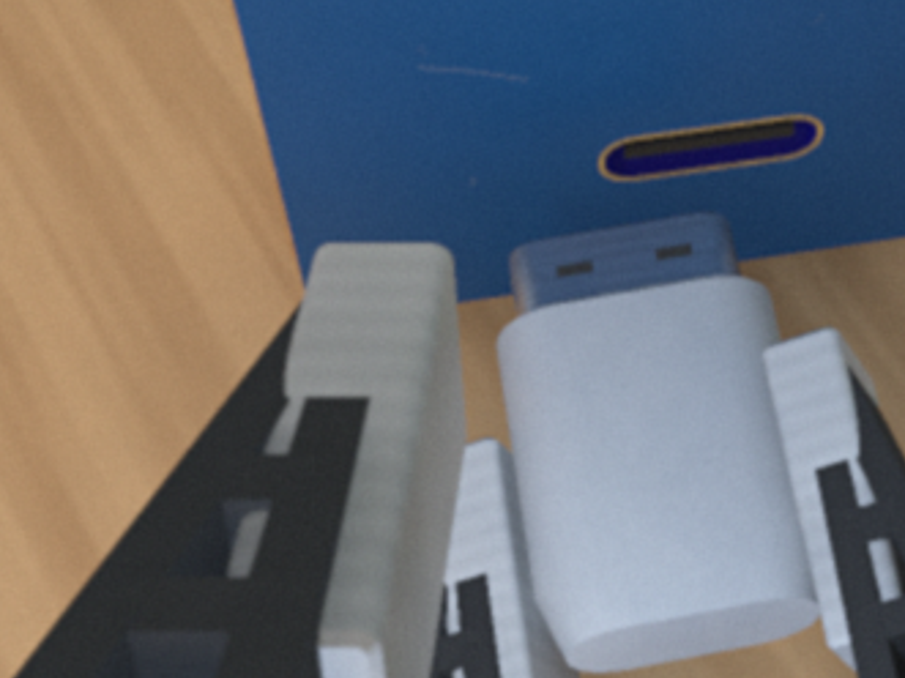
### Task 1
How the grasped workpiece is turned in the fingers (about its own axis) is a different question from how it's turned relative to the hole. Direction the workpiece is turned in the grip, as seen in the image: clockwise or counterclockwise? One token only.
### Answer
clockwise
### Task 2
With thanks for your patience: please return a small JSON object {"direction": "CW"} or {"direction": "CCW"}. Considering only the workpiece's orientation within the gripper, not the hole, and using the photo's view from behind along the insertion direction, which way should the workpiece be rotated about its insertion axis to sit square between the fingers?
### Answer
{"direction": "CCW"}
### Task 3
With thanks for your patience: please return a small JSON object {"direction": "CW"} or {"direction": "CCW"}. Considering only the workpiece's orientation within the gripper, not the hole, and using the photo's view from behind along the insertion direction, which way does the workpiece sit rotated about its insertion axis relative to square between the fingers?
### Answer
{"direction": "CW"}
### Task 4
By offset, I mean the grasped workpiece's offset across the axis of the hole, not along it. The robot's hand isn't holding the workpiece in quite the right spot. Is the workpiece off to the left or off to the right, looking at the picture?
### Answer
It's off to the left.
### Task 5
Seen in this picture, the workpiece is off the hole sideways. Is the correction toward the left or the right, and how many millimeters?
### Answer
Toward the right, 11.1 mm
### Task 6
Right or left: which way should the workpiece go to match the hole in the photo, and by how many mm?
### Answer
Right, 11.1 mm
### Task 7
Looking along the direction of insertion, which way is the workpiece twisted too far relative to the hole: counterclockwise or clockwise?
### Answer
counterclockwise
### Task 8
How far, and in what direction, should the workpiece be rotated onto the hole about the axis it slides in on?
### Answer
3.1 degrees clockwise
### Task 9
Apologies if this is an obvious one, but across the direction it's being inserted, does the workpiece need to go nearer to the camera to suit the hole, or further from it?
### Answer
further
